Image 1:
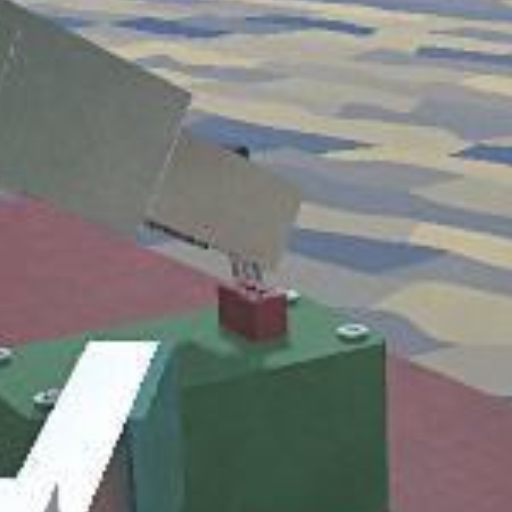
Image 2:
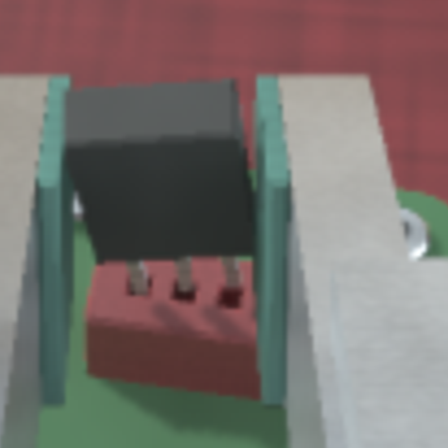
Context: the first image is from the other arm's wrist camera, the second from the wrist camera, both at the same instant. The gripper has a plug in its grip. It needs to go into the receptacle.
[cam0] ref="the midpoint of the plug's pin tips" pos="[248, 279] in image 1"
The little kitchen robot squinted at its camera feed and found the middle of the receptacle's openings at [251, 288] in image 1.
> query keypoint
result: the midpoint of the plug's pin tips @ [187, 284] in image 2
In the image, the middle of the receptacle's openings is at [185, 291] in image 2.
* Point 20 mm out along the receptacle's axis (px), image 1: [245, 183]
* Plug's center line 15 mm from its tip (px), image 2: [166, 188]
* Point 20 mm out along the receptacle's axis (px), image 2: [187, 130]
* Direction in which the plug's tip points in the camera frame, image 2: [0.09, 0.50, 0.86]
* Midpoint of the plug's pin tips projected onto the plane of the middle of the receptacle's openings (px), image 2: [187, 298]
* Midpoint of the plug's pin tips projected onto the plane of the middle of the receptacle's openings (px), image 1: [249, 289]
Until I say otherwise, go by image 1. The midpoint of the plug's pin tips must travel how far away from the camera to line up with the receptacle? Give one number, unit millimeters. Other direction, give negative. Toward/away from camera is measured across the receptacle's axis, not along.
0.5
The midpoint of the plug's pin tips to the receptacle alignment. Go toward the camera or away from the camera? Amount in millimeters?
Away, 0.5 mm
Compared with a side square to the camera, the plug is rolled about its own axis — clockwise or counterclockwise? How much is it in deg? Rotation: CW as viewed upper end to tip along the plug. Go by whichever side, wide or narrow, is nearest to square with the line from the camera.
Hard to tell from this view: probably between 5.0° counterclockwise and 42.0° counterclockwise. I'd look again from closer, or from another side.
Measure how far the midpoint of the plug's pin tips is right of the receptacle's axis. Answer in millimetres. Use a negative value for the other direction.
-0.4
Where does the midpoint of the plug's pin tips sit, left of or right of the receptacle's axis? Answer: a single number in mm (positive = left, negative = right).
0.4
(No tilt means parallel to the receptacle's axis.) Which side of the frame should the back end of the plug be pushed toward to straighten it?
Right
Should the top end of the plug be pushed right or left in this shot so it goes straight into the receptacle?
Right.
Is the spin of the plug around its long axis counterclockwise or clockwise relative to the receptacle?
Counterclockwise
